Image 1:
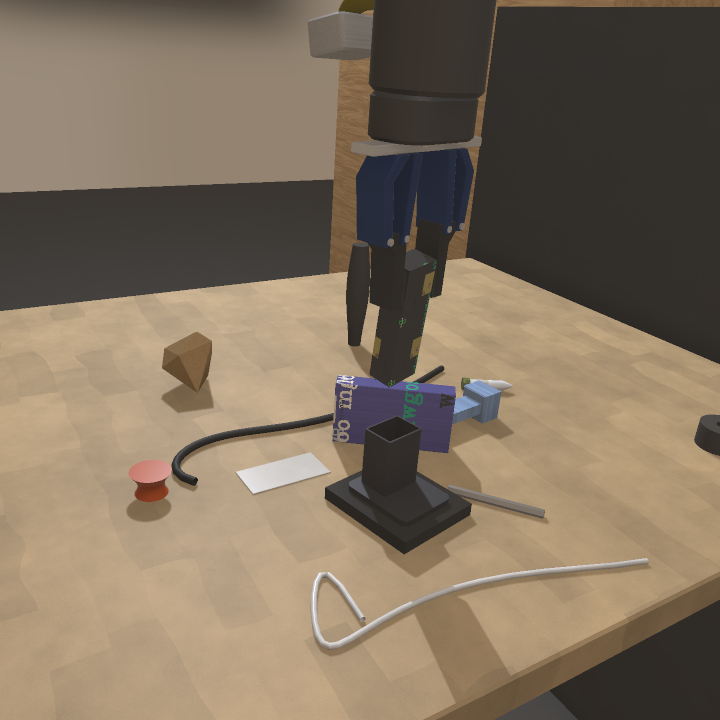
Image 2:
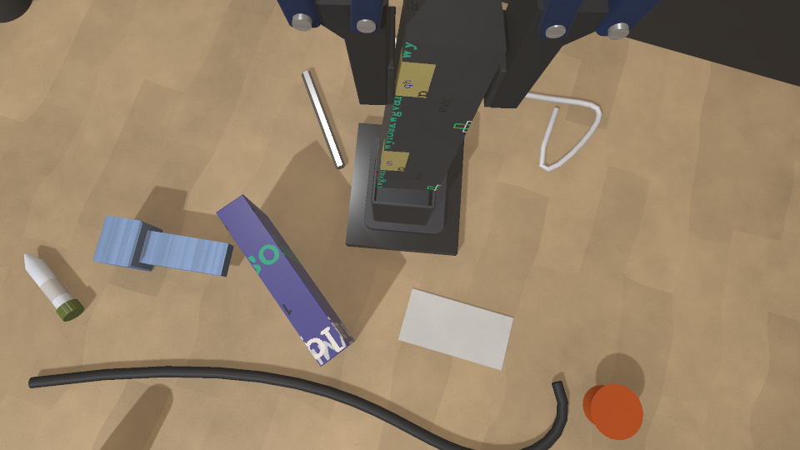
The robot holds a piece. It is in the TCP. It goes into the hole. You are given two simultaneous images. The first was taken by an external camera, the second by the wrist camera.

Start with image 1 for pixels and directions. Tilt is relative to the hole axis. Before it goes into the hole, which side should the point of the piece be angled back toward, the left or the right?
It should be angled back toward the right.
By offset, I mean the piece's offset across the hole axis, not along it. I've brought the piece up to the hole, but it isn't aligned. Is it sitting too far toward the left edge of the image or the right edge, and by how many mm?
The left edge, 4.9 mm
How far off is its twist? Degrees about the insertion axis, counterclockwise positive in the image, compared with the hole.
+4
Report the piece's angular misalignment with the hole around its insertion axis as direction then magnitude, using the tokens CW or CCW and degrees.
CCW 4
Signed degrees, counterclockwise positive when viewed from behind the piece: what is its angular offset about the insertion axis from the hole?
+4
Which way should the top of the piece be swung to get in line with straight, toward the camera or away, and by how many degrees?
Away from the camera, 10°
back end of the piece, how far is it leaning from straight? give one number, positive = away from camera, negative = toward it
-10°
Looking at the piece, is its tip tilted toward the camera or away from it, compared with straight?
away
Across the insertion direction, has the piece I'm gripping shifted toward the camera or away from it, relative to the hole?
It has shifted away from the camera.
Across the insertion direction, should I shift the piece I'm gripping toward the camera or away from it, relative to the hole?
I should shift it toward the camera.
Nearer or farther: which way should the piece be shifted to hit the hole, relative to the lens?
Nearer
